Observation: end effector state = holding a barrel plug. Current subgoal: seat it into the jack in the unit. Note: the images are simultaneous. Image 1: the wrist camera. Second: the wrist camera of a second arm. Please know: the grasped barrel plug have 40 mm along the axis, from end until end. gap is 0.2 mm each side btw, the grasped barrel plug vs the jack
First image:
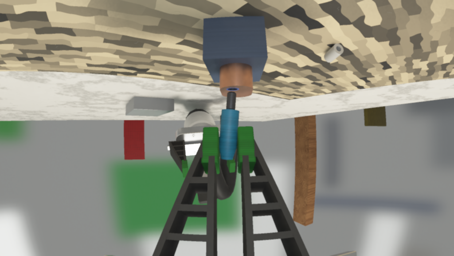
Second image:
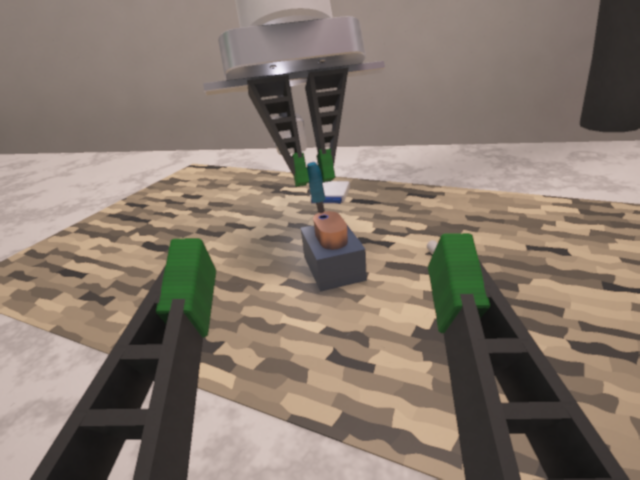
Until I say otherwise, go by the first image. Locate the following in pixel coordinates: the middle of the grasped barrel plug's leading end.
(231, 92)

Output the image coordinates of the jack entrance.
(232, 89)

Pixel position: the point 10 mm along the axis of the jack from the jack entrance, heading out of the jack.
(233, 105)

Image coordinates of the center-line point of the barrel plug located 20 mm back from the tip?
(229, 125)

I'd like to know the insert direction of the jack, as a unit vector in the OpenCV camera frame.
[-0.02, -1.00, 0.04]

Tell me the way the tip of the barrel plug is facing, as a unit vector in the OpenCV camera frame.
[0.08, -1.00, 0.03]

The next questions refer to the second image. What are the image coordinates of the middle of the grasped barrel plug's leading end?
(321, 212)

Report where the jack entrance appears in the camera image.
(323, 216)

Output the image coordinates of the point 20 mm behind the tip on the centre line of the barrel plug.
(316, 188)

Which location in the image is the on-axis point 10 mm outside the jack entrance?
(322, 205)

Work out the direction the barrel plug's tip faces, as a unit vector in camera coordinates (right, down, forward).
[0.18, 0.84, 0.50]

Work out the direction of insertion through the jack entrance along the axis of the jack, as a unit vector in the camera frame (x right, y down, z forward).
[0.09, 0.87, 0.49]

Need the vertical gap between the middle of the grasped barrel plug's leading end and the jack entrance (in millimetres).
2.6 mm

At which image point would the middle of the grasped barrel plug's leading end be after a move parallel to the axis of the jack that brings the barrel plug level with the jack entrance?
(321, 215)

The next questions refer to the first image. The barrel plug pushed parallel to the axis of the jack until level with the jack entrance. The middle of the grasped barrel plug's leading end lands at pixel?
(231, 88)

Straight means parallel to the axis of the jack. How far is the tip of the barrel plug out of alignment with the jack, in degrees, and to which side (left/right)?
5 degrees, right

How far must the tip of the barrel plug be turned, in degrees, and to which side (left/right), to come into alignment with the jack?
5 degrees, left

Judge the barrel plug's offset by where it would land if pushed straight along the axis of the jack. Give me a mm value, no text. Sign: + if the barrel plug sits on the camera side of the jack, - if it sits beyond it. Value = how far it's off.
3.1

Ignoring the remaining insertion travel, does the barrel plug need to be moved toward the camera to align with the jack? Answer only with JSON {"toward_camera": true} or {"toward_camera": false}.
{"toward_camera": false}

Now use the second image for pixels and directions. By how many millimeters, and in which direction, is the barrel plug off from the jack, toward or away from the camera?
3.0 mm away from the camera

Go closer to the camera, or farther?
Closer.
